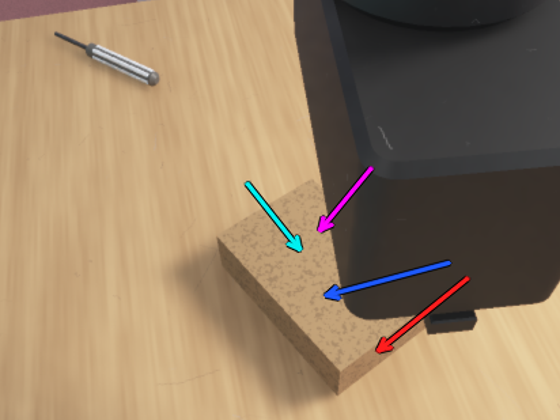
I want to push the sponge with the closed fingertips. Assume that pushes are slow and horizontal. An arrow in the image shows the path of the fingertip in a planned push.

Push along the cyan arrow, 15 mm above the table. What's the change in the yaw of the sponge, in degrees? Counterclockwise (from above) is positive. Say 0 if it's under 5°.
0
